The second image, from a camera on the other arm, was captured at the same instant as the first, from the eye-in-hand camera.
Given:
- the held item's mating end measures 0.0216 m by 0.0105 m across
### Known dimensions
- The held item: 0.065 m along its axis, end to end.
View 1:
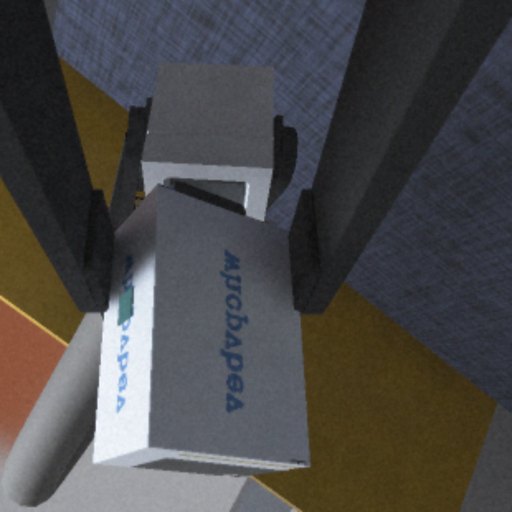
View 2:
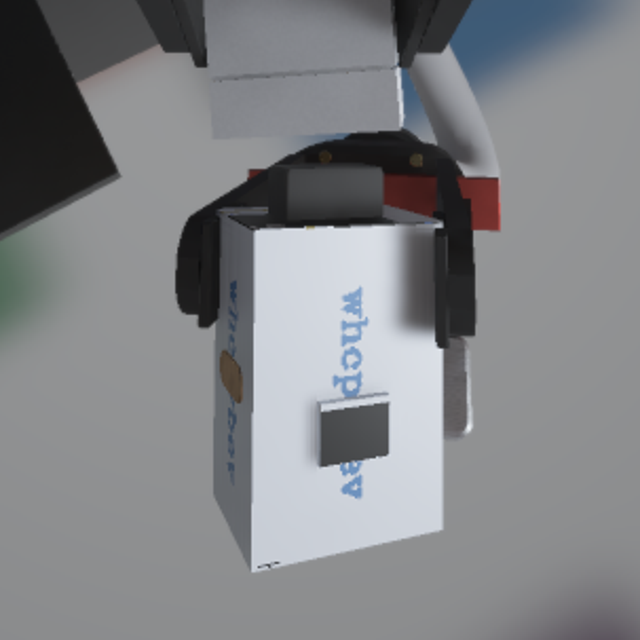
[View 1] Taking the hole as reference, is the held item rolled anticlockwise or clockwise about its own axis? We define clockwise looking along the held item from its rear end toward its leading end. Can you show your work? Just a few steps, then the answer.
Across its leading end, its midline runs from (166, 190) to (233, 214)
Matched to the hole, that would run from (162, 202) to (240, 202)
So it's rolled about 32° clockwise
=> clockwise

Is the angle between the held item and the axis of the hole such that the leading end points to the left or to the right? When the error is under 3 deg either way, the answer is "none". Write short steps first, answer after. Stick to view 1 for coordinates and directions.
Leading end at (201, 202)
50 mm back along its center line: (200, 391)
If it were straight, that would be at (183, 384)
The difference has a component of 17.8 px to the right
At about 4.64 px/mm, that's 17.8 / 4.64 = 3.8 mm
Its rear end leans asin(3.8 / 50) = 4° that way, so its leading end points to the left
=> left

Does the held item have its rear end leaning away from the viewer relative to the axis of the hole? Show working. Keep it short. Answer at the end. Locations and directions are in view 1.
If it were straight, the held item would be seen about 50° from end-on
It's seen about 55° from end-on
Its rear end leans 55 - 50 = 5° away from the viewer, so its leading end points toward the viewer
=> yes

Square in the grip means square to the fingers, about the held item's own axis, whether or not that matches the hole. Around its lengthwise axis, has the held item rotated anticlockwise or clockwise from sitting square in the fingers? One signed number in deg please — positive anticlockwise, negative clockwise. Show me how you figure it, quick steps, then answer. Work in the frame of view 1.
Across its leading end, its midline runs from (166, 190) to (233, 214)
Square in the fingers, that would run from (162, 202) to (240, 202)
So it's rolled about 32° clockwise
=> -32

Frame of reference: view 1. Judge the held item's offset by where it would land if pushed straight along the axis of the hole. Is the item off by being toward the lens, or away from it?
Toward the lens, 6.8 mm.
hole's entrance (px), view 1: (205, 194)
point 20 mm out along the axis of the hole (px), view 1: (200, 253)
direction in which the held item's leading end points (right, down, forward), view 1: [0.02, -0.89, 0.45]
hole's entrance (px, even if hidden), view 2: (314, 127)
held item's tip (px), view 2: (325, 165)
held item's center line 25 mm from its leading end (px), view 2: (324, 292)
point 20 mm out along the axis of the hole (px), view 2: (321, 230)
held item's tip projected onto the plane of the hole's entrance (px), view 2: (322, 123)
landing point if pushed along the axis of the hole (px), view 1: (203, 177)
